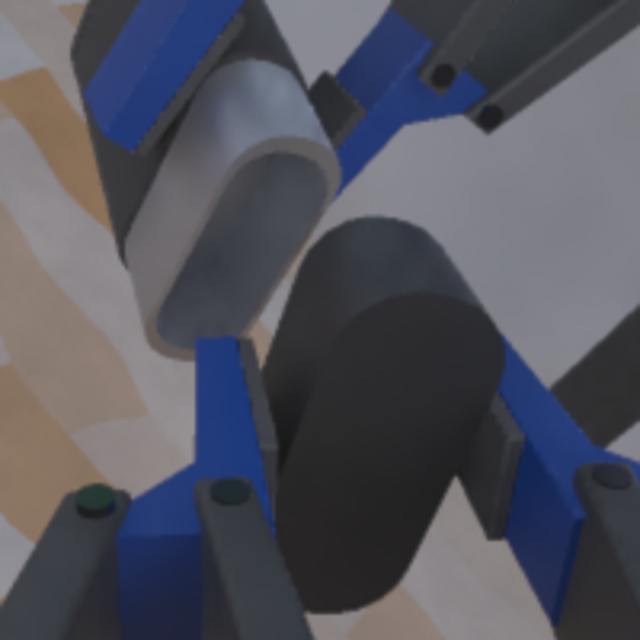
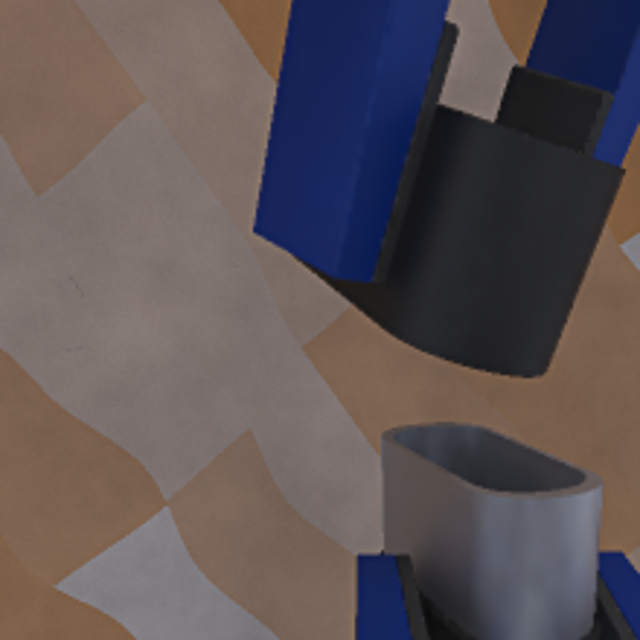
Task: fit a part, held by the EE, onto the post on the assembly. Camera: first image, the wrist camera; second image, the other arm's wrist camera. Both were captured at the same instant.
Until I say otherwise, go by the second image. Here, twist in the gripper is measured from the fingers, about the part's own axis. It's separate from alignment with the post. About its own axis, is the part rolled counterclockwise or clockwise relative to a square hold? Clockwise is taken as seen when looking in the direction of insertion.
Clockwise

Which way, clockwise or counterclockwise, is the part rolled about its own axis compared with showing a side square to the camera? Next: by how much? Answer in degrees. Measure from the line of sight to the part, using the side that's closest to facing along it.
31° counterclockwise

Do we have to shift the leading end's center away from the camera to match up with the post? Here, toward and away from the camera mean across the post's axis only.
Yes

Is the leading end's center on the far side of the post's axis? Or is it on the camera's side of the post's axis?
Camera's side

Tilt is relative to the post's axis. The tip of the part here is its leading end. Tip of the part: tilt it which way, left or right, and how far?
18° to the right

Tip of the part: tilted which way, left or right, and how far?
18° to the left

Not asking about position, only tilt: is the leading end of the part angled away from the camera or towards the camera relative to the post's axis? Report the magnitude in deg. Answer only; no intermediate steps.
6° away

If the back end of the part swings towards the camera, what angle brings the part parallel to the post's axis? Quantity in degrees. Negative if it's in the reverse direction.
-6

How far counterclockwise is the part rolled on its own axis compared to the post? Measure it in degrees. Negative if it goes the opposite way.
6

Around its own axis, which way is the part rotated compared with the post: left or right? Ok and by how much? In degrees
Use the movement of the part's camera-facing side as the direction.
6° right
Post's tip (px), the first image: (238, 259)
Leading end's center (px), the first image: (337, 373)
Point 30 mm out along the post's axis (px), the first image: (285, 390)
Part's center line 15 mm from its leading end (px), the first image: (355, 424)
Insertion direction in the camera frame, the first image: [-0.23, -0.72, 0.66]
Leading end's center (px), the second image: (406, 304)
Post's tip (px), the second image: (480, 454)
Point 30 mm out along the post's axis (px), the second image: (484, 254)
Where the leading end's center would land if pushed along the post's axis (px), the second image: (408, 461)
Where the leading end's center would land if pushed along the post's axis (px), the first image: (297, 275)
